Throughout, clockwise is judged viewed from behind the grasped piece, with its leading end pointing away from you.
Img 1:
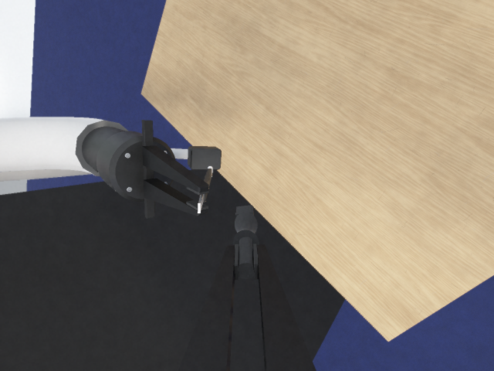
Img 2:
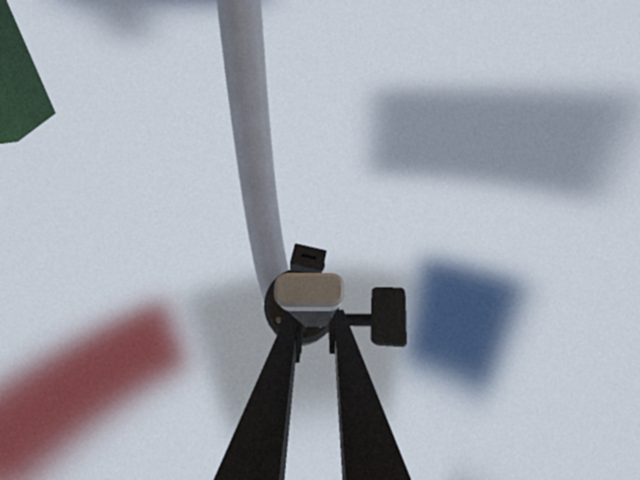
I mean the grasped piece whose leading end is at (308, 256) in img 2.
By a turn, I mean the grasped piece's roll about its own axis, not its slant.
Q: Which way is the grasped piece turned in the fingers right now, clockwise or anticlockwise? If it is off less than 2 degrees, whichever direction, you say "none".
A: Anticlockwise
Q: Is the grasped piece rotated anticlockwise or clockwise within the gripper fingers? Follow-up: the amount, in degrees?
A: Anticlockwise, 6 degrees
